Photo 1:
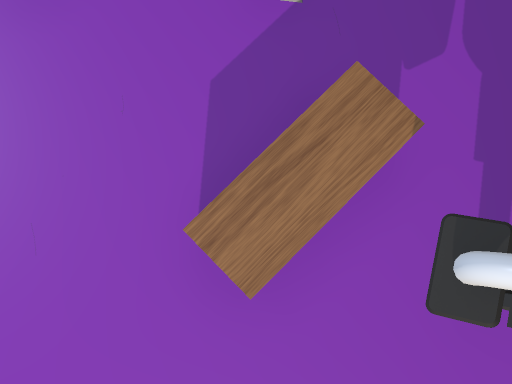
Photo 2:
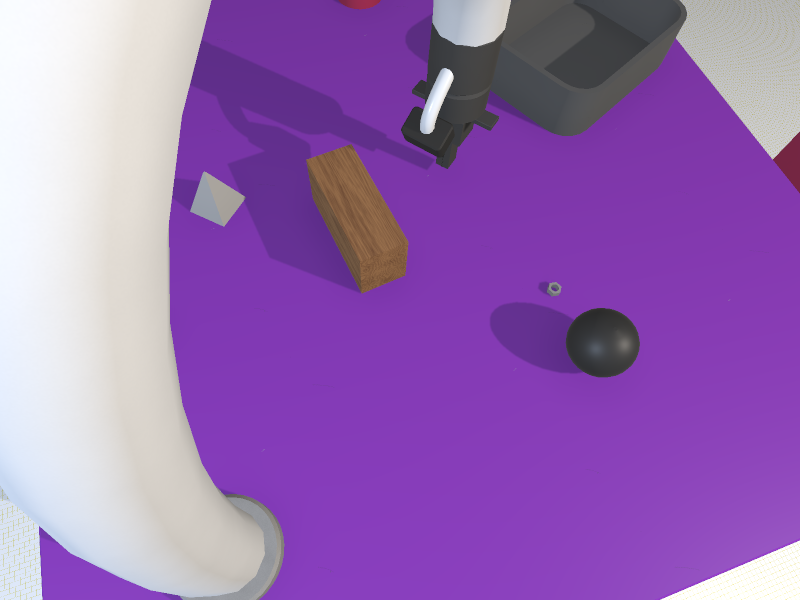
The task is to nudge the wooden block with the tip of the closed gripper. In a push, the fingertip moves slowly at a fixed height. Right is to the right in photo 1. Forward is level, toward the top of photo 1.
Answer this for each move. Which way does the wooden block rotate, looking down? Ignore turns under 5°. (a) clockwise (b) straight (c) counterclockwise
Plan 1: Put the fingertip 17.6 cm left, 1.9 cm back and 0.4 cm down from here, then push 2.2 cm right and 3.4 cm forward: b
